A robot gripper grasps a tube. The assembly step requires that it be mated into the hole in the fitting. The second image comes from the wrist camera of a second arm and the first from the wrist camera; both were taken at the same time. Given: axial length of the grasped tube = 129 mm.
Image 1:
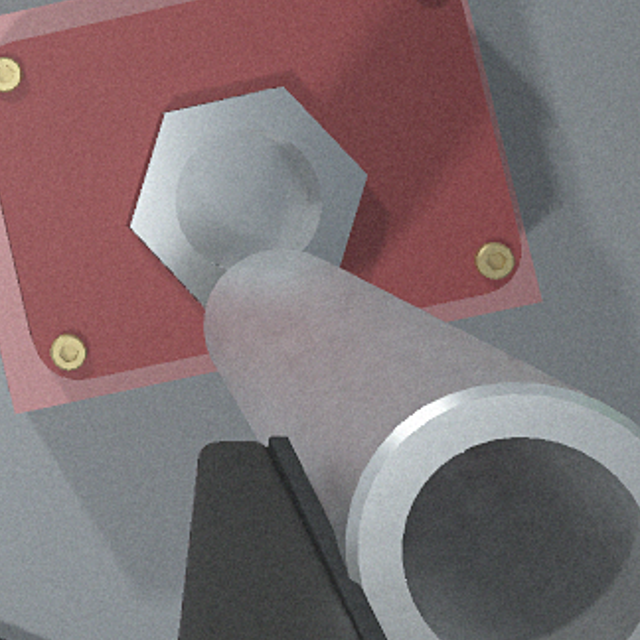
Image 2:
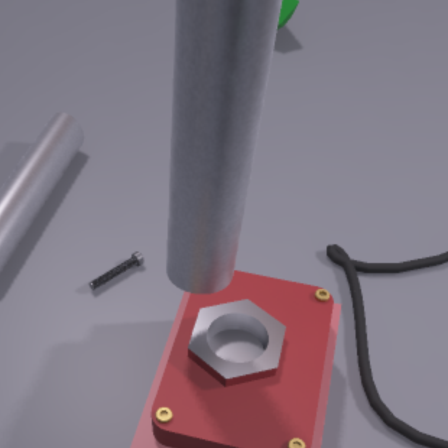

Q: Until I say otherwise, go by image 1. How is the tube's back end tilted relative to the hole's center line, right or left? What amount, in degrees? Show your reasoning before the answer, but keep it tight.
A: Leading end at [284, 327]
50 mm back along its center line: [338, 379]
If it were straight, that would be at [377, 381]
The difference has a component of 37.9 px left
At about 8.42 px/mm, that's 37.9 / 8.42 = 4.5 mm
Its back end leans asin(4.5 / 50) = 5° that way, so its leading end points right
So: Left, 5 degrees
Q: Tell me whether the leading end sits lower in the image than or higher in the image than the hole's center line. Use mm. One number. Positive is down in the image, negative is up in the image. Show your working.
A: Leading end at [284, 327], hole at [248, 201]
Gap along the axis ≈ 27.2 mm
Pushed straight in, it lands at [248, 307]
Its miss has a component of 106.1 px down in the image
Scale that way ≈ 5.83 px/mm
Offset = 106.1 / 5.83 = 18.2 mm
So: 18.2
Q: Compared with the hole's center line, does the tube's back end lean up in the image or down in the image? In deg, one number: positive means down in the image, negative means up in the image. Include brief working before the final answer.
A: Leading end at [284, 327]
50 mm back along its center line: [338, 379]
If it were straight, that would be at [377, 381]
The difference has a component of 1.6 px up in the image
At about 8.31 px/mm, that's 1.6 / 8.31 = 0.2 mm
Its back end leans asin(0.2 / 50) = 0° that way
So: 0
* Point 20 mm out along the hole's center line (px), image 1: [273, 206]
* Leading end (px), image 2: [199, 270]
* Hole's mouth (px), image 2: [237, 337]
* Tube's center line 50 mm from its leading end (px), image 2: [215, 127]
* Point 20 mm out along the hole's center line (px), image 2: [243, 302]
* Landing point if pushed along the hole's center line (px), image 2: [197, 320]
